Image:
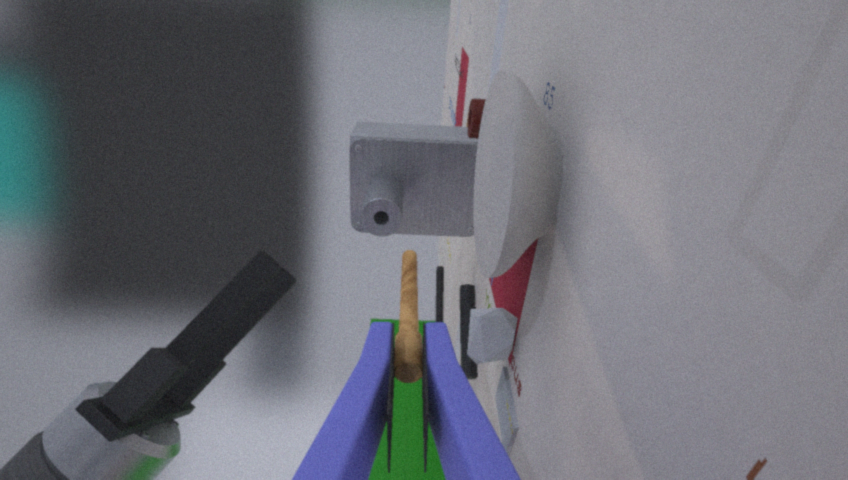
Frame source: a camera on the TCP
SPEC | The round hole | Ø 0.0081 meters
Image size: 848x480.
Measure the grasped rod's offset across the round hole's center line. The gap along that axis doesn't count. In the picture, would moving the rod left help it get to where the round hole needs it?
Yes
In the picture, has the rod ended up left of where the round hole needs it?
No
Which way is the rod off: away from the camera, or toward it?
away
